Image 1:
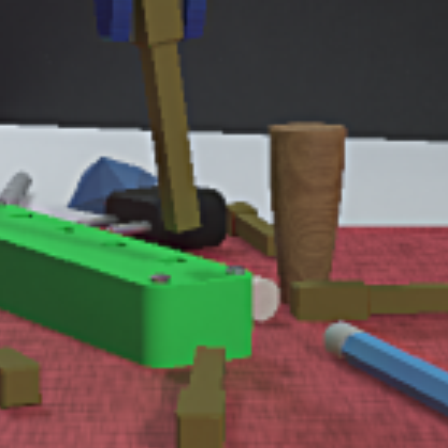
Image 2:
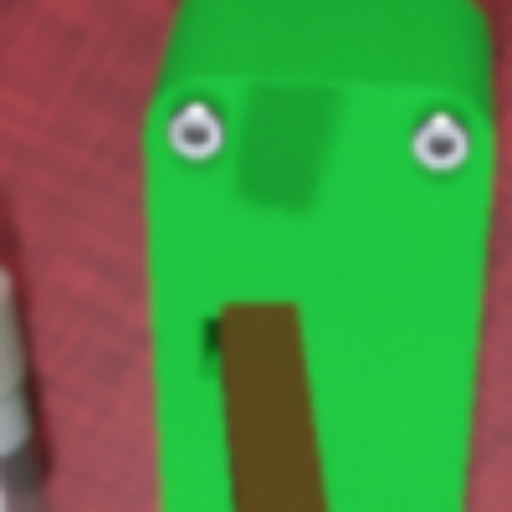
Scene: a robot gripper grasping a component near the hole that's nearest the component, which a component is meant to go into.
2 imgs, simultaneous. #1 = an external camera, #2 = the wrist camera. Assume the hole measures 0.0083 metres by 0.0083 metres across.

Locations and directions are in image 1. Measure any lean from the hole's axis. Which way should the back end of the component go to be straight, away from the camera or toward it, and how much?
Away from the camera, 4 degrees.

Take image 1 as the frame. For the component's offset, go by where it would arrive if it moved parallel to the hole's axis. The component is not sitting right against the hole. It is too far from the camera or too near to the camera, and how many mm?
Too near to the camera, by 11 mm.

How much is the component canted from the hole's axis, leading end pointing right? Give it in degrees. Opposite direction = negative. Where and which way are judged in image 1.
8

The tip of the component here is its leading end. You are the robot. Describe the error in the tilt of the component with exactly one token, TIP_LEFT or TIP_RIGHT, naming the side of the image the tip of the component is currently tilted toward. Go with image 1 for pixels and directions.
TIP_RIGHT

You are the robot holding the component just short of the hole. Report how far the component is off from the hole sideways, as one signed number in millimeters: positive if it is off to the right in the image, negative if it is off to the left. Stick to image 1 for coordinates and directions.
+3 mm

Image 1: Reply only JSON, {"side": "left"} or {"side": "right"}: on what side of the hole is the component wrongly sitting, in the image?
{"side": "right"}
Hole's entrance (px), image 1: (171, 260)
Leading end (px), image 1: (182, 227)
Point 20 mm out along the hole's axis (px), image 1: (171, 192)
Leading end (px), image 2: (258, 333)
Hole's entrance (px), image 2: (240, 351)
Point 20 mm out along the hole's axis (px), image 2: (222, 473)
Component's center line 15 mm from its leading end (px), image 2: (269, 431)
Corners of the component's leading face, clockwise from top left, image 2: (220, 303), (297, 301), (294, 363), (219, 365)
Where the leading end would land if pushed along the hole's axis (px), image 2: (267, 268)
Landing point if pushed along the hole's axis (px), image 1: (182, 266)
